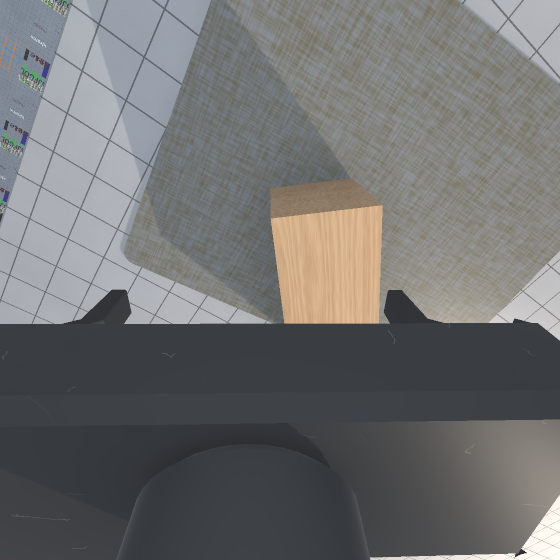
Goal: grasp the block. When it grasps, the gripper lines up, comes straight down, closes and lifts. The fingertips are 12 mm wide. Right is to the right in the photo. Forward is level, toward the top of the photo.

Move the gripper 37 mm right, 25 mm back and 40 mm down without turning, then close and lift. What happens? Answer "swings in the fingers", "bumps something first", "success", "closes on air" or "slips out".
success

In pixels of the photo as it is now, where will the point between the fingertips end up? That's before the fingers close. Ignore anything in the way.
[327, 301]

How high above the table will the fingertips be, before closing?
52 mm

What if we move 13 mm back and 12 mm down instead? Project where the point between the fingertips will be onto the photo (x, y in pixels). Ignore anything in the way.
[260, 312]

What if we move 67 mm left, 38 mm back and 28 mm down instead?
[140, 335]

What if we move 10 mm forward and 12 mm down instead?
[259, 268]

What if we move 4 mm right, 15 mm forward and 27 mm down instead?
[268, 244]
